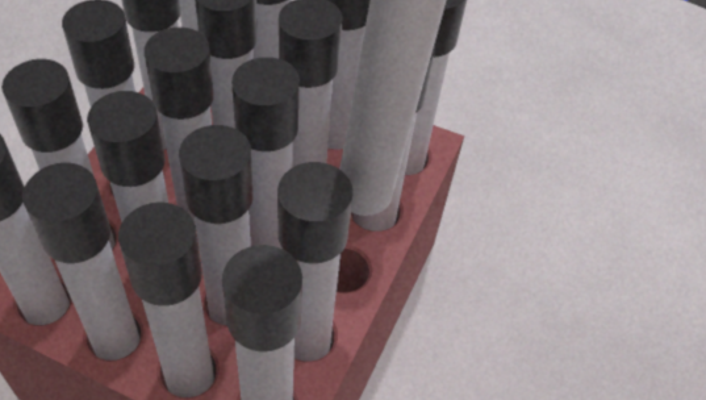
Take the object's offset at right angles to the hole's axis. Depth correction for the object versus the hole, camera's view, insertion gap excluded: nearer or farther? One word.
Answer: farther

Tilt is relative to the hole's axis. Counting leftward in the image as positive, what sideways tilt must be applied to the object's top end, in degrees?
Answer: 3.3°

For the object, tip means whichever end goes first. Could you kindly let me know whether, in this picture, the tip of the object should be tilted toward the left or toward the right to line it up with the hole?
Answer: The tip should be tilted toward the right.

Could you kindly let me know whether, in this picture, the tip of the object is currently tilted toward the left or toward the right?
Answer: The tip is tilted toward the left.

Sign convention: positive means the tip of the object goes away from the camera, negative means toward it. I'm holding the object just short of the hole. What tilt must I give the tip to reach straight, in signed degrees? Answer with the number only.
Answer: 2.5

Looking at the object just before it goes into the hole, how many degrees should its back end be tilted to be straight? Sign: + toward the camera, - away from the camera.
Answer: +2.5°

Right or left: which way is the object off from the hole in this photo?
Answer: It's off to the right.

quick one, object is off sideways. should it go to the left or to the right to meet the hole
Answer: to the left

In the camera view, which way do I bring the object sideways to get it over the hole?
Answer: To the left
